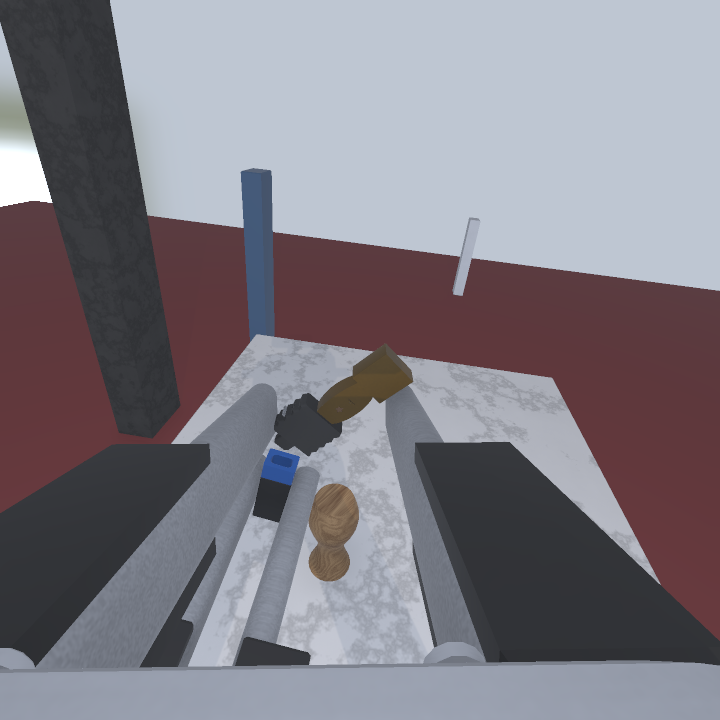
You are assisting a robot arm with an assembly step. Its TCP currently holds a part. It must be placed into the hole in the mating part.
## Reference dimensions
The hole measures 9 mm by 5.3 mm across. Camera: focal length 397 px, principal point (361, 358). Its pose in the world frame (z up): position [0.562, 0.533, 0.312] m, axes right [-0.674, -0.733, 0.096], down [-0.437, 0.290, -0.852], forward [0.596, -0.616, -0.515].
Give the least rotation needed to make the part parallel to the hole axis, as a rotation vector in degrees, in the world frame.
[-24, 23, 0]

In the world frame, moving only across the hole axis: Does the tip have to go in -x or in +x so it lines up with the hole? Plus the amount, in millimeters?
+x, 0.5 mm

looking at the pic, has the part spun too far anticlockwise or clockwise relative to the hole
anticlockwise

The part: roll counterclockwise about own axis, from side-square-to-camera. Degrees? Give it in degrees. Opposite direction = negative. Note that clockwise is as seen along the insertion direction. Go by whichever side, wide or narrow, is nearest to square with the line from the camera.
+30

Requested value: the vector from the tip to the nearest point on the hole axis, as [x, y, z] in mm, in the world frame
[0.5, -3.7, -0.4]

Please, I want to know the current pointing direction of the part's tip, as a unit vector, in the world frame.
[0.48, 0.50, -0.72]

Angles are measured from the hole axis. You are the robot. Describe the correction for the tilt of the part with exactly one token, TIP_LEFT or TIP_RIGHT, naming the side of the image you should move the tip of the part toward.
TIP_RIGHT

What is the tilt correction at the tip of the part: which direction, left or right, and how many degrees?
Right, 34°

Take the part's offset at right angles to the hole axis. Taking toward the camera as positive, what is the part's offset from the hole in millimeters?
2.9 mm

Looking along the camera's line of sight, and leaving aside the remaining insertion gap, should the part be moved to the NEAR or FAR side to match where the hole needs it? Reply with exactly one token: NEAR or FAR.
FAR
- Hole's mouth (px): (282, 460)
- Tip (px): (280, 443)
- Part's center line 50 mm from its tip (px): (373, 380)
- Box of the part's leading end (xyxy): [273, 436, 286, 451]
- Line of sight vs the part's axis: 53°
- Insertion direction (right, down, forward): [-0.28, 0.82, 0.50]

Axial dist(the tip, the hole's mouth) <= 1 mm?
No
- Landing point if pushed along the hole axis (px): (275, 464)
